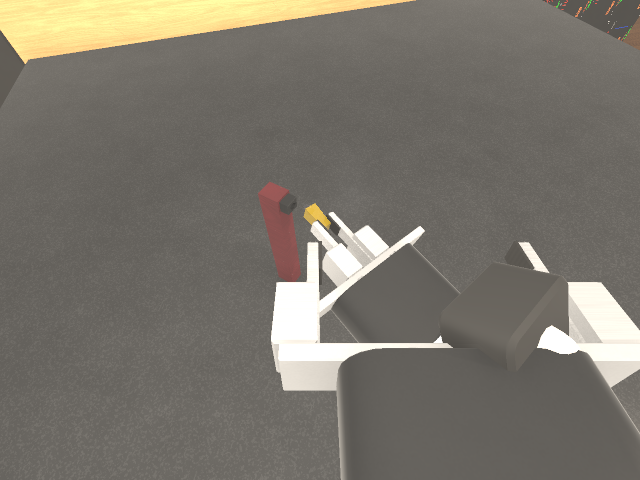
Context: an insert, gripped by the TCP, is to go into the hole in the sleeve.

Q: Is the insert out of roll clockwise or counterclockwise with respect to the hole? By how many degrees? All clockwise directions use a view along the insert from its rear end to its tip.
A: Unclear from this view: somewhere between 22° clockwise and 41° counterclockwise. A closer look or another angle would help.
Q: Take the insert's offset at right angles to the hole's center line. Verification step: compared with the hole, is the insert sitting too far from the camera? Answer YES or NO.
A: YES
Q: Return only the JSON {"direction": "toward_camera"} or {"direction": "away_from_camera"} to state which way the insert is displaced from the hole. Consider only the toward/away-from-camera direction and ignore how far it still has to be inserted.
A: {"direction": "away_from_camera"}
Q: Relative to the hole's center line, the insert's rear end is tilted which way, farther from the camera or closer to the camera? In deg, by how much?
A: Can't tell exactly from this view: somewhere between 20° closer and 8° farther. I'd look again from closer, or from another side.
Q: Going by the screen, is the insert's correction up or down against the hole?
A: The correction is down on the screen.
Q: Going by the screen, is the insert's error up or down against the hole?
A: The error is up on the screen.
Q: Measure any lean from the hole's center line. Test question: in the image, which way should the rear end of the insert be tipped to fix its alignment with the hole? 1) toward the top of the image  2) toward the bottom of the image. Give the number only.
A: 1
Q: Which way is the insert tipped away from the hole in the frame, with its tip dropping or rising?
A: rising
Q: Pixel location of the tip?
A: (305, 205)
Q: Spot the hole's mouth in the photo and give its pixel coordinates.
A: (292, 206)
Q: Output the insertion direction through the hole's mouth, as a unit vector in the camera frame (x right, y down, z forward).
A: [-0.84, -0.41, 0.35]
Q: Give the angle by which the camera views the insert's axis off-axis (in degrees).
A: 67
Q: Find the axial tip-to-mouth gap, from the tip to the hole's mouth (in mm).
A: 7.8
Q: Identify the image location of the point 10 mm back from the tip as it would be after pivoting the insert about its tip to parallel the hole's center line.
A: (315, 210)
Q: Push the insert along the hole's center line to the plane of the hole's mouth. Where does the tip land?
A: (297, 202)
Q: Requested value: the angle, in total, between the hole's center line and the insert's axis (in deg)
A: 21
